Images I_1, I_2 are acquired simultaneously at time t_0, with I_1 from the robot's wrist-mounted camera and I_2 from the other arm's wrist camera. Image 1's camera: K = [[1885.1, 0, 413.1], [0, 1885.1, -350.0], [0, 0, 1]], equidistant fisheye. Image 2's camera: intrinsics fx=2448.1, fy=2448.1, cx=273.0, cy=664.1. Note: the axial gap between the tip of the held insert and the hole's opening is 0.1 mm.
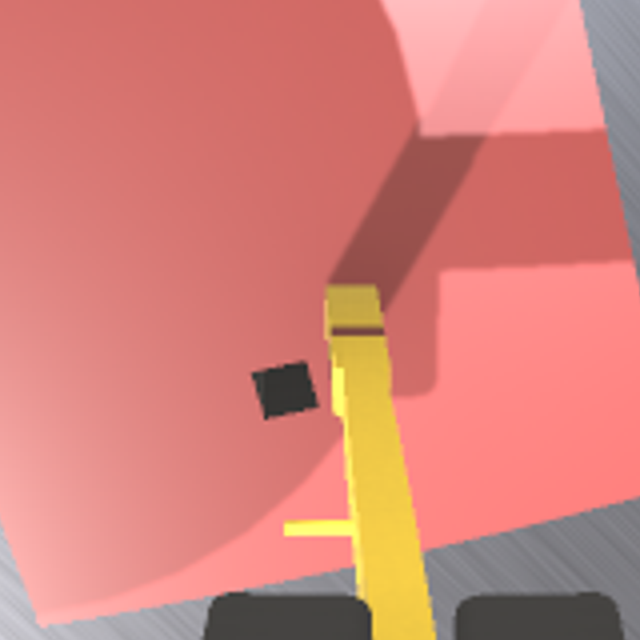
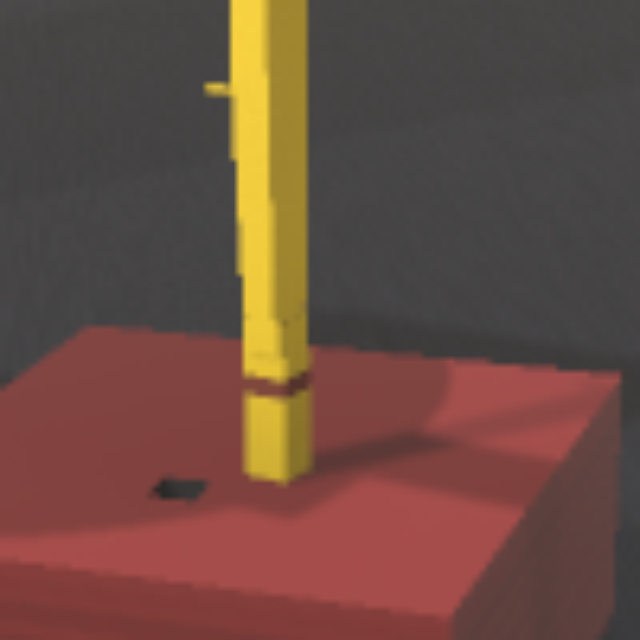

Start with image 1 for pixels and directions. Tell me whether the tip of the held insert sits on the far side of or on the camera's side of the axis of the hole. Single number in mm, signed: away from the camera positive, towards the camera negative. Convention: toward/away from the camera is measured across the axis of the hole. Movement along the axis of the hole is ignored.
-7.8

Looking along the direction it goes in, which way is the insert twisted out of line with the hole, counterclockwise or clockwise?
It's twisted 13° clockwise out of line.
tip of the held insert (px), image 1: [350, 307]
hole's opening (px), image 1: [285, 390]
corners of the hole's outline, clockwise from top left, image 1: [250, 372], [306, 360], [319, 407], [264, 419]
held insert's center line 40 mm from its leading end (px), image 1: [386, 555]
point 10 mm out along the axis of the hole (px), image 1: [288, 445]
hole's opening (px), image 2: [179, 489]
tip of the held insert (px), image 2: [279, 471]
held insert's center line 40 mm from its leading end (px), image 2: [269, 49]
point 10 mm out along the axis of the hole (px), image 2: [175, 388]
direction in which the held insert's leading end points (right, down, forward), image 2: [0.02, 0.90, 0.44]
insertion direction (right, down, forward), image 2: [0.02, 0.90, 0.44]
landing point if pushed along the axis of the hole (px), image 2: [279, 472]
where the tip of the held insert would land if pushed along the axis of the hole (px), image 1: [350, 306]
